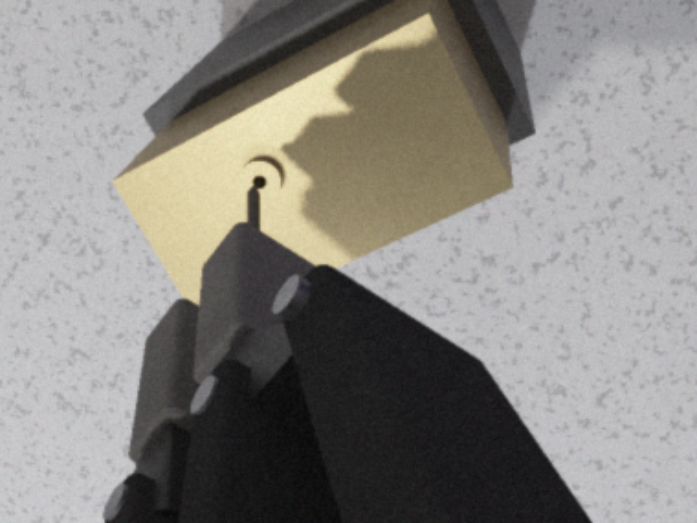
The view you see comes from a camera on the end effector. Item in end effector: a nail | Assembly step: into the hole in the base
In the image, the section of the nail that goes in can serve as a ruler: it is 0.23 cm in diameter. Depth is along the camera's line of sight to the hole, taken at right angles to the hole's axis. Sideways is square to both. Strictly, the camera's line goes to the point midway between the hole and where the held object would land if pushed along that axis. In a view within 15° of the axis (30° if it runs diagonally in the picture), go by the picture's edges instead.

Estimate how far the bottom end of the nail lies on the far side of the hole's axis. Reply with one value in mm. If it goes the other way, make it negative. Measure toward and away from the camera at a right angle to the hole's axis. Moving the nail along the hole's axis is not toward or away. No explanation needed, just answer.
-3.2

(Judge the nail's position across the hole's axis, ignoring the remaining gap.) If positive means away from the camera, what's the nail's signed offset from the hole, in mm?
-3.2 mm

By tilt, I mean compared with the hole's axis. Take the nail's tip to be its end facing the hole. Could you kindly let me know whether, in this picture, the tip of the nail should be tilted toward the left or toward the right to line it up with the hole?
The tip should be tilted toward the right.
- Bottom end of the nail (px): [253, 185]
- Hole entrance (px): [259, 182]
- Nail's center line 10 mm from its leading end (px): [253, 210]
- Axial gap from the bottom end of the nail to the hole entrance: 11.8 mm
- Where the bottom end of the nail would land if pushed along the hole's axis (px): [264, 166]
